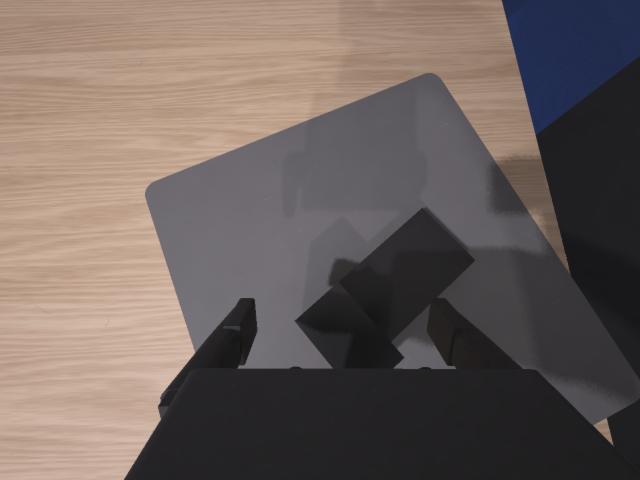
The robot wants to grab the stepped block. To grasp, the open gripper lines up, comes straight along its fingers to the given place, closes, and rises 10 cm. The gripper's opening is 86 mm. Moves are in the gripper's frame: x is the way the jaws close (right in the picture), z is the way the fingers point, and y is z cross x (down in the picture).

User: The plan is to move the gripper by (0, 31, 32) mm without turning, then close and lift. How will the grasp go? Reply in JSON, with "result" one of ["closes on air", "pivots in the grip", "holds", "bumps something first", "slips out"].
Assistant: {"result": "holds"}
